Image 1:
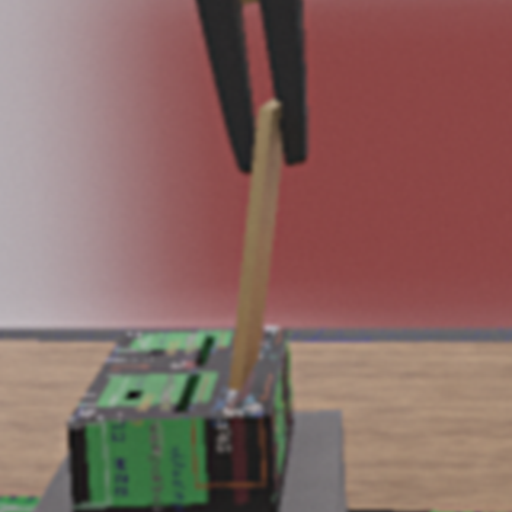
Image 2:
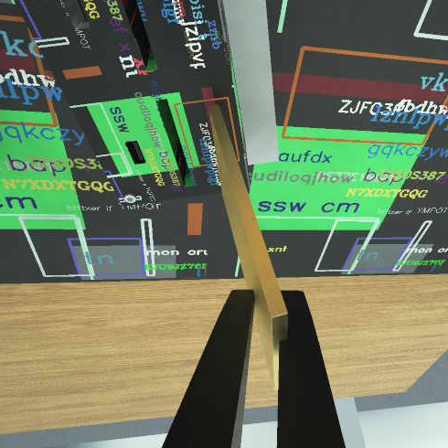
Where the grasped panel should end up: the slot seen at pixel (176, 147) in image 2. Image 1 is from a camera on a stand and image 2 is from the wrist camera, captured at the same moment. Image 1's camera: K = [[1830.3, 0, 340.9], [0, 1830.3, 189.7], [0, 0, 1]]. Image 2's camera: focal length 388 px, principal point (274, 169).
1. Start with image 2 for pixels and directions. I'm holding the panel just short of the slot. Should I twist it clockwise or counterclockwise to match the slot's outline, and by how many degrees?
Counterclockwise, 3 degrees.
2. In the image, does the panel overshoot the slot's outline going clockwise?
Yes.
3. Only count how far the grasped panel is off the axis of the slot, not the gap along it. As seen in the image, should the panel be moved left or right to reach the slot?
Left
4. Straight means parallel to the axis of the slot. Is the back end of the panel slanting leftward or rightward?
It slants rightward.
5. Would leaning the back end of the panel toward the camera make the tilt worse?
Yes
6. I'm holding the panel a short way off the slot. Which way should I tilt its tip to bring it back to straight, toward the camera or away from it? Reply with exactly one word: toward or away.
toward
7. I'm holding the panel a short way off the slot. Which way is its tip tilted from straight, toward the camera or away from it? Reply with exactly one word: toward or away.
away
